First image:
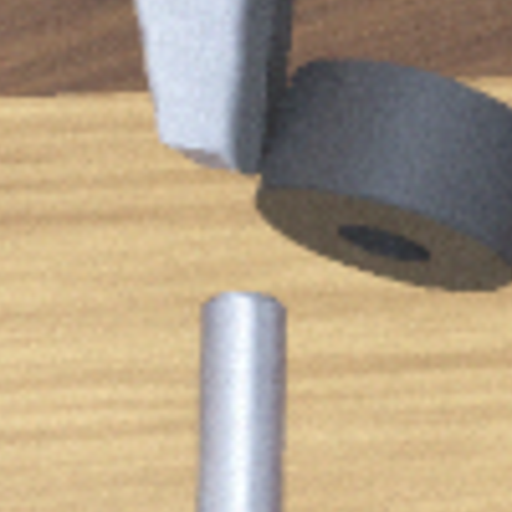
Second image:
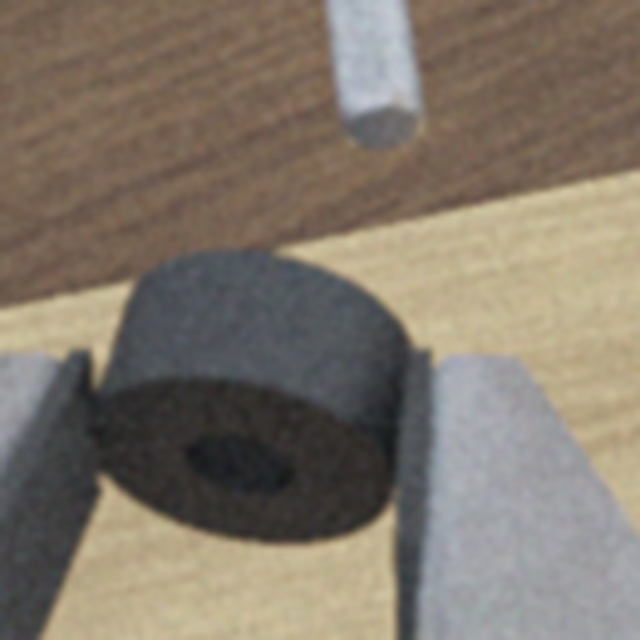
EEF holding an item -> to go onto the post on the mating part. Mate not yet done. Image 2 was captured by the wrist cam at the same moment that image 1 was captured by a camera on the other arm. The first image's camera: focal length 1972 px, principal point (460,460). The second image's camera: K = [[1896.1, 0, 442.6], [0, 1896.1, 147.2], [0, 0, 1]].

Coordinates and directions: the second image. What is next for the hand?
Tilt the item's back end 15° to the right, pivoting on its leading end. Move the item 9.5 mm to the right and 12.3 mm toward the viewer. Then push it straight on.
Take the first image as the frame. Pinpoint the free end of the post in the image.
(244,300)
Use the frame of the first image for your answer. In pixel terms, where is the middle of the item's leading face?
(384,243)
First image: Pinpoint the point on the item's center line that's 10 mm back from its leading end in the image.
(419,126)
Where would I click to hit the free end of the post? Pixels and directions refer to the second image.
(383,127)
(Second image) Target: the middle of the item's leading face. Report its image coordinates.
(270,339)
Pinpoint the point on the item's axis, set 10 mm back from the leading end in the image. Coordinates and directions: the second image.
(241,459)
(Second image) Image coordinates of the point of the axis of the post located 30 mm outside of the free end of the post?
(437,505)
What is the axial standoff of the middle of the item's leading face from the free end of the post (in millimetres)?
8.0
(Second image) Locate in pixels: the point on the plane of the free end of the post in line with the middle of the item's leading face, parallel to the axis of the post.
(263,250)
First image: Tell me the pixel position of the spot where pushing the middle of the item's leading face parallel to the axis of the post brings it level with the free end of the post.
(383,343)
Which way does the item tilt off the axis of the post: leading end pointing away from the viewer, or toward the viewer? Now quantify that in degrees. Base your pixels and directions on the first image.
2° away
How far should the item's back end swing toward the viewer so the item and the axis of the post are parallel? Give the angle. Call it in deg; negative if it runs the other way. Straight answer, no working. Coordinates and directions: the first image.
-2
